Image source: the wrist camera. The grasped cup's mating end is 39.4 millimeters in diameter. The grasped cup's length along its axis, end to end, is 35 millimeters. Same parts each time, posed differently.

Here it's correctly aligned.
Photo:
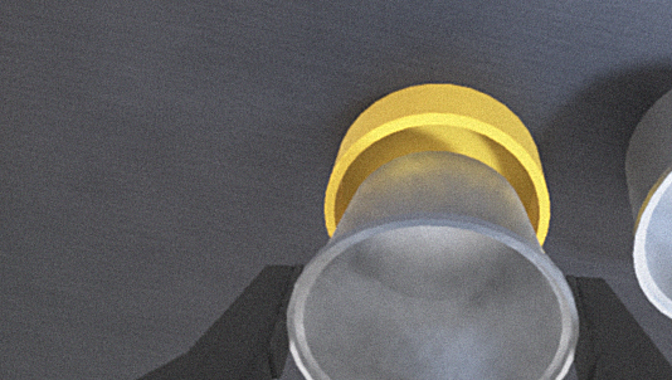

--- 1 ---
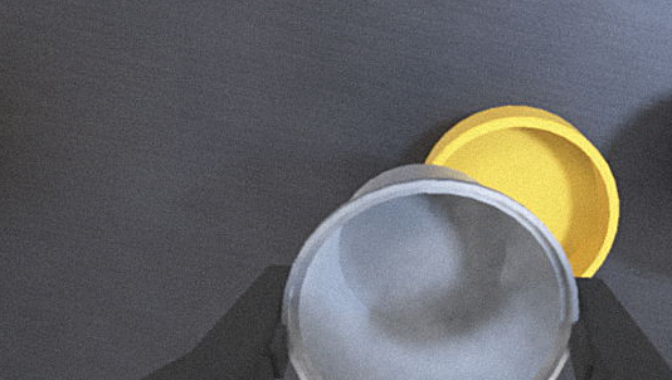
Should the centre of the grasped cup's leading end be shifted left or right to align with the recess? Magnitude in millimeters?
22 mm right

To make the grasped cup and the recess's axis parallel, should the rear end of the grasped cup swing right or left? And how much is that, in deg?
5 deg left

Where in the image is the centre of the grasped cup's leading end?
[422, 250]

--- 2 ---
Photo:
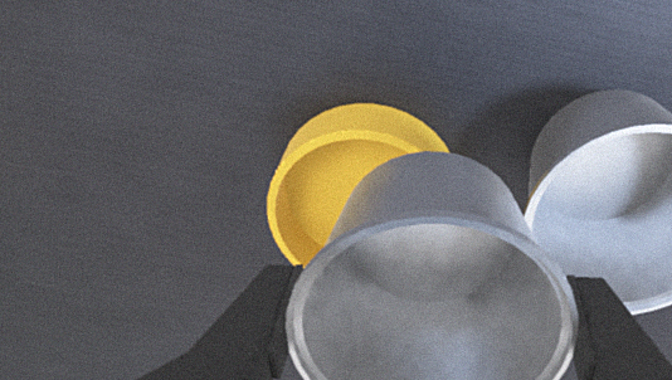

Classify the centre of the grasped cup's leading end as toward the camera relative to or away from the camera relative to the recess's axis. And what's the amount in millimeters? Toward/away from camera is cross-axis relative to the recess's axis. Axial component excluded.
14 mm toward

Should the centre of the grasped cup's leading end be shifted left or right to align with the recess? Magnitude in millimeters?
16 mm left

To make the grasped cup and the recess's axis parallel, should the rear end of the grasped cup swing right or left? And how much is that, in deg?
1 deg left

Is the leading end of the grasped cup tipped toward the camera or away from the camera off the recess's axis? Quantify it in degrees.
1 deg away

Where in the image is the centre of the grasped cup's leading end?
[431, 233]

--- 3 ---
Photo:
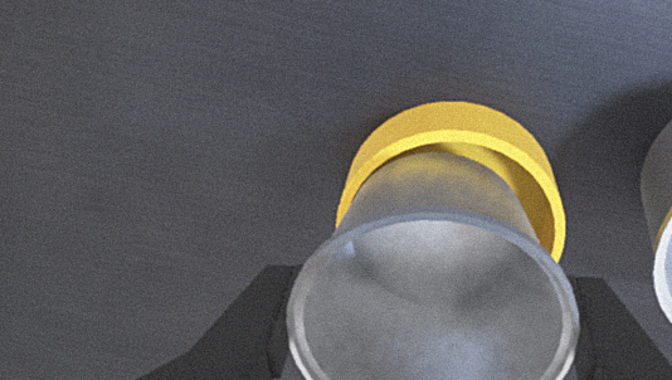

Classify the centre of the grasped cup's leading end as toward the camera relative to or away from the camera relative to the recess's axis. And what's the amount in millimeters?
1 mm toward

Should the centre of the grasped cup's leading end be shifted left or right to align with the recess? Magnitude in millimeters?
3 mm right

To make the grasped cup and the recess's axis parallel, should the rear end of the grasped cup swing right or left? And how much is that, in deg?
0 deg

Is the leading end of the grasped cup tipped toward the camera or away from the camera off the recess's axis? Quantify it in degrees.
0 deg

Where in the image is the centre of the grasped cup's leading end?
[436, 235]

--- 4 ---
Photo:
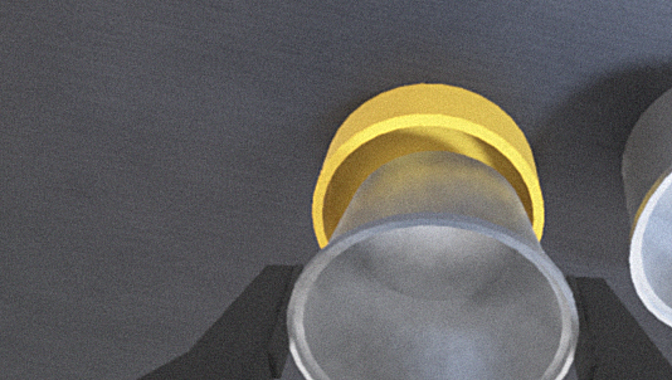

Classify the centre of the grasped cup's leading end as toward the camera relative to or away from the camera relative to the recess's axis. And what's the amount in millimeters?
1 mm away

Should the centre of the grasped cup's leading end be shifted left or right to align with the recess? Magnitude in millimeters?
2 mm left

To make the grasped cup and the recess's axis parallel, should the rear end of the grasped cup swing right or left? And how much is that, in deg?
0 deg

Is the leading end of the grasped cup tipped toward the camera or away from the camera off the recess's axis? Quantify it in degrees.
0 deg

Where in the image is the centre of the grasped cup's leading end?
[436, 232]

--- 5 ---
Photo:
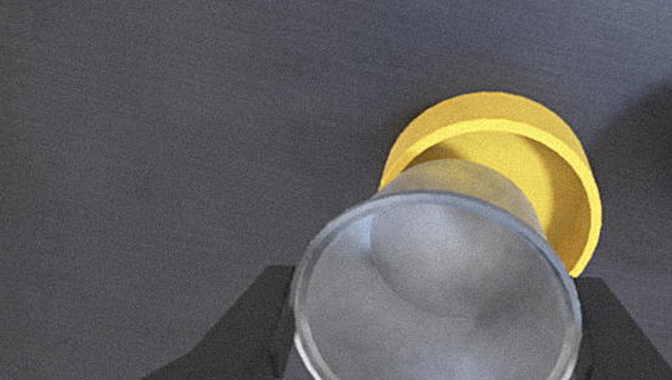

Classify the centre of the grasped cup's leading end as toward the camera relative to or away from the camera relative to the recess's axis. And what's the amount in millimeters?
2 mm away

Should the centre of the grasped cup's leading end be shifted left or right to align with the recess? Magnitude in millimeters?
7 mm right

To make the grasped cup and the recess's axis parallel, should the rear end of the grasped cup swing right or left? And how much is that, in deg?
5 deg right

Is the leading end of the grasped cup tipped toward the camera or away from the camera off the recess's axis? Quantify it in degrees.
6 deg away

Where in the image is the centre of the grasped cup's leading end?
[452, 244]

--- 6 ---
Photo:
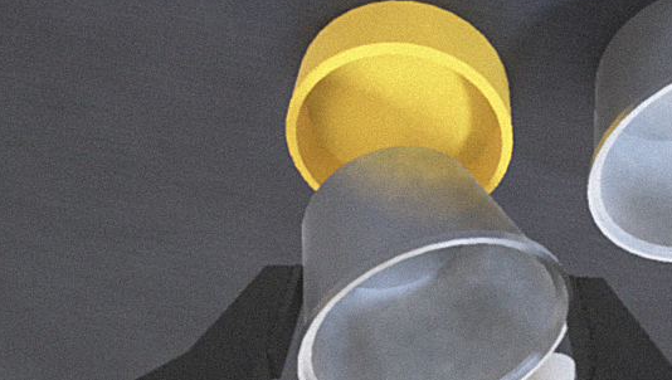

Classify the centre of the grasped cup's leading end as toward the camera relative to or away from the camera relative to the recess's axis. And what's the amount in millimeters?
7 mm away

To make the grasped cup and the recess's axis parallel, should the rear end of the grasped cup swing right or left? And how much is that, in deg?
18 deg left

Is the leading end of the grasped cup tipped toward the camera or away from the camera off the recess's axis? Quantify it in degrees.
7 deg away

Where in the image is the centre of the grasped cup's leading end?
[393, 224]

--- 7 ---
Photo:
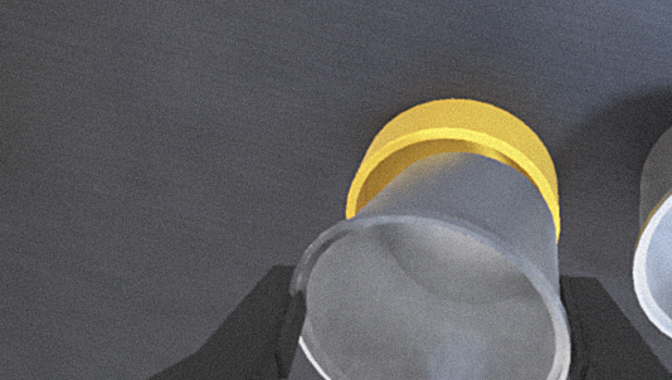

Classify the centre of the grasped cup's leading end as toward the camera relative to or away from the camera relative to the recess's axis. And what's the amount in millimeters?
6 mm toward

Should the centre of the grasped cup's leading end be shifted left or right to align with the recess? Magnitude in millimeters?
4 mm left

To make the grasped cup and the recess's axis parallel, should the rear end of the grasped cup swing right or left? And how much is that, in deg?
8 deg right

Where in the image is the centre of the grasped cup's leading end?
[465, 235]
